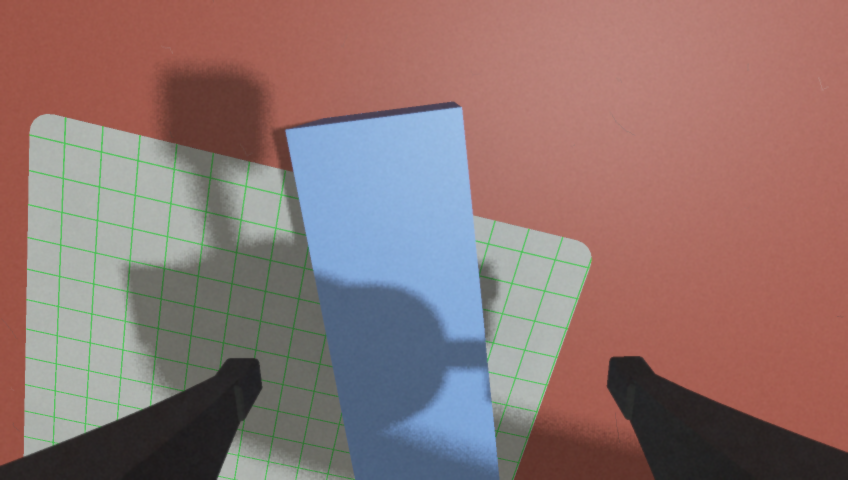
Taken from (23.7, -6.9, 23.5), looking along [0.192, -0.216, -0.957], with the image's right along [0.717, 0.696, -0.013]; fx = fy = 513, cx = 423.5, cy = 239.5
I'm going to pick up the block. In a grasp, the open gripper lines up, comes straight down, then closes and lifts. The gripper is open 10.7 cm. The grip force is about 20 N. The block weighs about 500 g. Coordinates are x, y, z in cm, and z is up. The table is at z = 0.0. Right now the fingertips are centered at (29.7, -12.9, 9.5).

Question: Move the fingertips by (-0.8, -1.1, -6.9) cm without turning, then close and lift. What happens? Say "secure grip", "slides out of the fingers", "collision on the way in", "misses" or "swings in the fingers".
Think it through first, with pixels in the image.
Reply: Open fingertips: (281, 293) and (524, 292)
Their height above the table: 2.6 cm
Way in: clear.
The fingers overlap it by 3.6 cm from their tips.
Width at the pads: 5.9 cm
Once gripped, the pads press on it about 5° from head-on.
Weight: about 500 g
Center of mass: (407, 292), 0.3 cm horizontally from the middle of where it's gripped
The pads can hold that.
Answer: secure grip

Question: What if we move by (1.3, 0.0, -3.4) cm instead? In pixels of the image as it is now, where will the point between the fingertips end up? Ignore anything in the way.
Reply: (457, 346)

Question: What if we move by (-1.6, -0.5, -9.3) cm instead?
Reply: (402, 254)
